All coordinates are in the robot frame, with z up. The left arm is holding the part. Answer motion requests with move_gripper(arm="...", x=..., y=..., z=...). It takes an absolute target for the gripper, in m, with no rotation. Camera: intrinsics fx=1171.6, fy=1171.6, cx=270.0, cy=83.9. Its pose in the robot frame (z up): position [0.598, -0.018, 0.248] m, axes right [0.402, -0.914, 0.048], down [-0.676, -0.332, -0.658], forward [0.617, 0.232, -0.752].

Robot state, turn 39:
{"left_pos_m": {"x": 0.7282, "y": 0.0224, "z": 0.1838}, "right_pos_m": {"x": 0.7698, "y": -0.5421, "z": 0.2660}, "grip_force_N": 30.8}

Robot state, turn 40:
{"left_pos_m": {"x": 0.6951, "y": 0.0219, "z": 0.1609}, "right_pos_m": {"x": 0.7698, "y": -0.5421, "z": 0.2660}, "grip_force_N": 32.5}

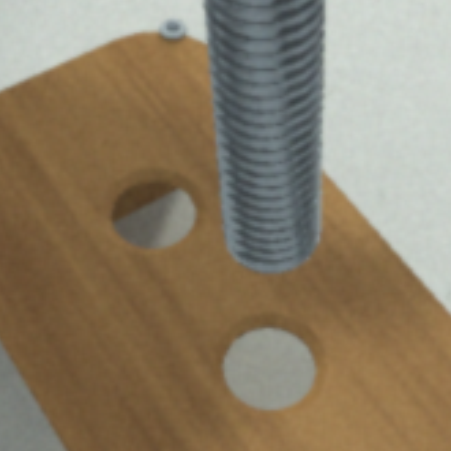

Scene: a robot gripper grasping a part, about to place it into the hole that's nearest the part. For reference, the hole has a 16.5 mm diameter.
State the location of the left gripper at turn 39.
{"x": 0.7282, "y": 0.0224, "z": 0.1838}
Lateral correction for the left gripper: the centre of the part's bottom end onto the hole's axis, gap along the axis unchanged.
move_gripper(arm="left", x=0.6885, y=0.0178, z=0.1609)
